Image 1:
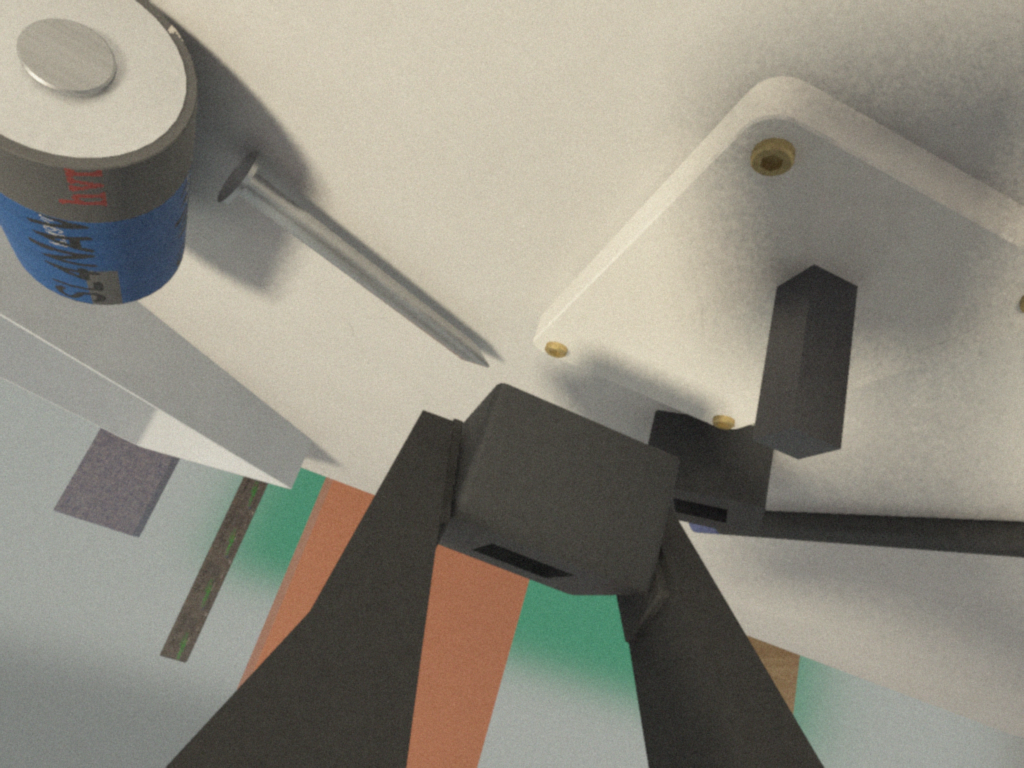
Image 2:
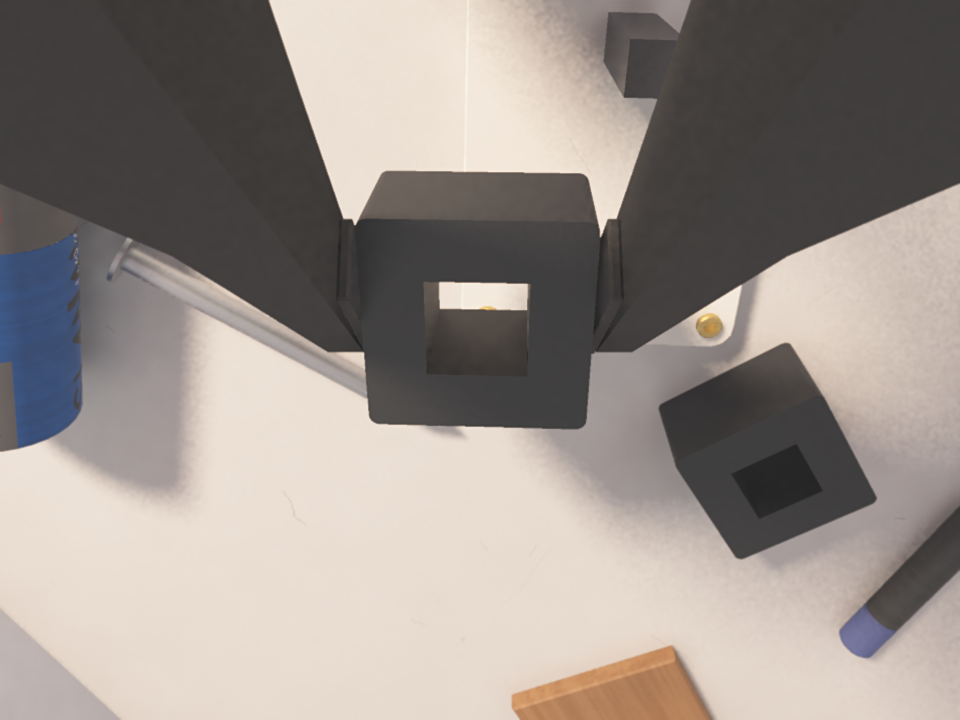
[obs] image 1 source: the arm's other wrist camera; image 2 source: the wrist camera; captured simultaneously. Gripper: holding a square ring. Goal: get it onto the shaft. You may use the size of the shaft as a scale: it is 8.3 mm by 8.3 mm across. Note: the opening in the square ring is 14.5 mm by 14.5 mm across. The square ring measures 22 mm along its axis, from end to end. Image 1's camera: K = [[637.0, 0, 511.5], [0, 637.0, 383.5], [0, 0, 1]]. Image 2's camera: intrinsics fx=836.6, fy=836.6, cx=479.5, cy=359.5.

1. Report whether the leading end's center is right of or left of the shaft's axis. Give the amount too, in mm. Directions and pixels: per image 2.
32.2 mm left

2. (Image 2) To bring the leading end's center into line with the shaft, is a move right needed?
Yes

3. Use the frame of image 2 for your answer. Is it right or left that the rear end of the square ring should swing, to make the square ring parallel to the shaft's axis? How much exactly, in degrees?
1 degree right

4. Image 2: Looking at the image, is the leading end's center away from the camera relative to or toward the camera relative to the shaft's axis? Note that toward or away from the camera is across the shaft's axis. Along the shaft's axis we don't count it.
Away

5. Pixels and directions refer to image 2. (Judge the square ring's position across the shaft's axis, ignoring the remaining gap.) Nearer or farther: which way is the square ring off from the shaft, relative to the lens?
Farther

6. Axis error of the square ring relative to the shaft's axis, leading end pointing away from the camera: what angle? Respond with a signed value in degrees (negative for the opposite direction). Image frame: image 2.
1

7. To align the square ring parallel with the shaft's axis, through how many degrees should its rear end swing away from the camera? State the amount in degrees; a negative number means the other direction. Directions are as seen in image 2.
1

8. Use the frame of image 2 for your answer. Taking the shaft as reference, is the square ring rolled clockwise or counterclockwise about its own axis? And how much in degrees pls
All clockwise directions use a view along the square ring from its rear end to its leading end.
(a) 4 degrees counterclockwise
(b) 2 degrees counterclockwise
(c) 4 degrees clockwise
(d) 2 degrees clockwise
b

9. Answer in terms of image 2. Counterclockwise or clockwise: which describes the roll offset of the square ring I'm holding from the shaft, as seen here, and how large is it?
Counterclockwise, 2°.
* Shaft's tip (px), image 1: x=795, y=444
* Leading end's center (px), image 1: x=557, y=443
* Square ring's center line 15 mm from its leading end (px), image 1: x=533, y=522
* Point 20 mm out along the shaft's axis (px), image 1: x=776, y=583
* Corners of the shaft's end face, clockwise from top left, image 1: x=752, y=439, x=791, y=427, x=841, y=449, x=798, y=459
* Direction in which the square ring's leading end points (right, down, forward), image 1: [0.31, -0.87, 0.39]
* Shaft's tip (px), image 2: x=655, y=69
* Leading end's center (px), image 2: x=483, y=268
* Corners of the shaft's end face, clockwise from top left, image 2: x=630, y=38, x=687, y=40, x=679, y=99, x=623, y=97
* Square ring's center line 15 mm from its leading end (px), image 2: x=479, y=309
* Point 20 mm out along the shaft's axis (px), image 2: x=681, y=101
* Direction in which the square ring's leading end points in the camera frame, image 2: [0.05, -0.49, 0.87]
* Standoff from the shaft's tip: 2.5 mm
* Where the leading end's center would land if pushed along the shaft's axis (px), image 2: x=483, y=262
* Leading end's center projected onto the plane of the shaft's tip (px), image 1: x=561, y=430
